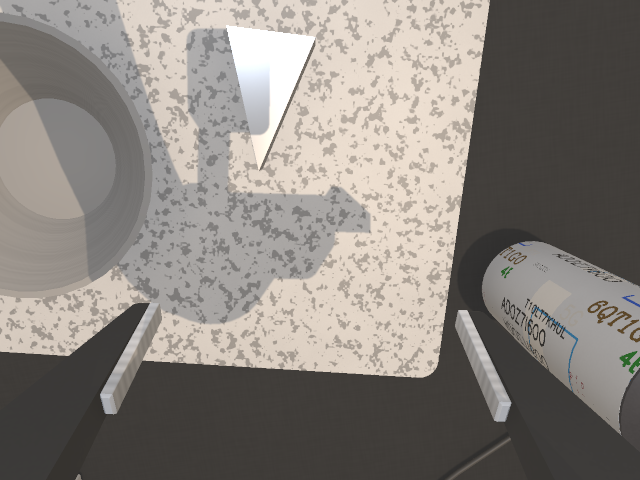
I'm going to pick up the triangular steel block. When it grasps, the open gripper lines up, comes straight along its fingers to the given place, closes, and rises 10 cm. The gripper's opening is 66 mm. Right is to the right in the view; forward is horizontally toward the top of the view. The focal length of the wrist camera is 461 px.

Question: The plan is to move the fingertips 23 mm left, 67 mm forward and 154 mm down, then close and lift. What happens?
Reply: It's held firmly, and lifts cleanly.
